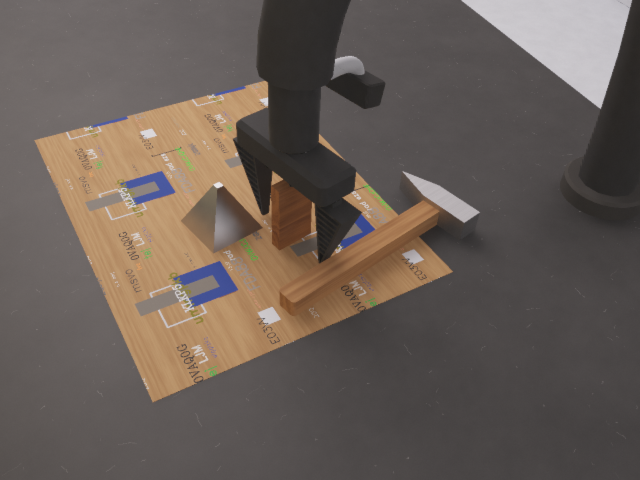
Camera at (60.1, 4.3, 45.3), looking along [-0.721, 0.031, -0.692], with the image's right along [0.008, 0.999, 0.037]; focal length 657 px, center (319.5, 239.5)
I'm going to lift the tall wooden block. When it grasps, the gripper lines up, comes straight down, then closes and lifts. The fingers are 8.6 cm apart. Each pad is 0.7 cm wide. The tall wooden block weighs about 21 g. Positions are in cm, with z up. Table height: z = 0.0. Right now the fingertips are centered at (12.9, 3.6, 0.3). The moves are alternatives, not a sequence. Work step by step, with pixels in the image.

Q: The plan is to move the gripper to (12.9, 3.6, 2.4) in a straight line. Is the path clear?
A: Path of the gripper's tip: (292, 236) to (293, 220)
Height above the table: 0.3 cm to 2.4 cm
Nothing is in the way.
Answer: Yes.

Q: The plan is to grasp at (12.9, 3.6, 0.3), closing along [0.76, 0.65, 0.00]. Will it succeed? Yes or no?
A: Open fingertips: (266, 214) and (321, 260)
Their height above the table: 0.3 cm
Way in: clear.
The fingers overlap it by 7.1 cm from their tips.
Width at the pads: 1.1 cm
Once gripped, the pads press on it head-on.
Weight: about 21 g
Center of mass: (291, 210), 0.1 cm horizontally from the middle of where it's gripped
The pads can hold that.
Answer: Yes

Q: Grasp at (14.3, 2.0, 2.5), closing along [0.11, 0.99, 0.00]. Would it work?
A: Open fingertips: (230, 225) and (320, 233)
Their height above the table: 2.5 cm
Way in: clear.
The fingers overlap it by 4.9 cm from their tips.
They only catch its edge, so the first finger pushes it aside.
Answer: No
